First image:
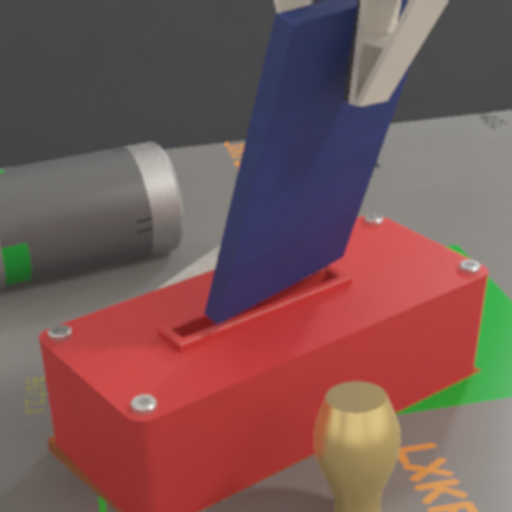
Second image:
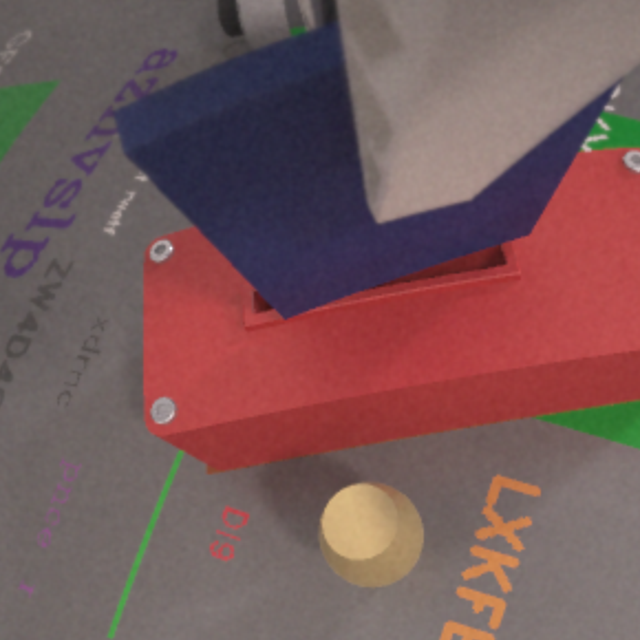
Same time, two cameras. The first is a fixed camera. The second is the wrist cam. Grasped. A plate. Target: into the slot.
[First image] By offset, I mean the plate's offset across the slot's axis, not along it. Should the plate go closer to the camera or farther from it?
Closer
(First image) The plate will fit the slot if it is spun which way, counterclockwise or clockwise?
clockwise
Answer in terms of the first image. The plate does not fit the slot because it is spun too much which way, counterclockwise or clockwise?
counterclockwise
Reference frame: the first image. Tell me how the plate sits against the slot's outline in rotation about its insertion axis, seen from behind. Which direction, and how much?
Counterclockwise, 11 degrees
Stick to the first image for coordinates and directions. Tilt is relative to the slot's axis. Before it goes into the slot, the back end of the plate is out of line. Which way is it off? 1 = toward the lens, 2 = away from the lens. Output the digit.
1
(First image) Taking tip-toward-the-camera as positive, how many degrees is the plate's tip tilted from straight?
-9 degrees
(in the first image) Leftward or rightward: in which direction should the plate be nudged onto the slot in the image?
Leftward
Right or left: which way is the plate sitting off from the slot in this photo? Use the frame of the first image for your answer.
right
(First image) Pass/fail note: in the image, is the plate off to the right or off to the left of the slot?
Off to the right
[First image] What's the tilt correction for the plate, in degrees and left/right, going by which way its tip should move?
13° right
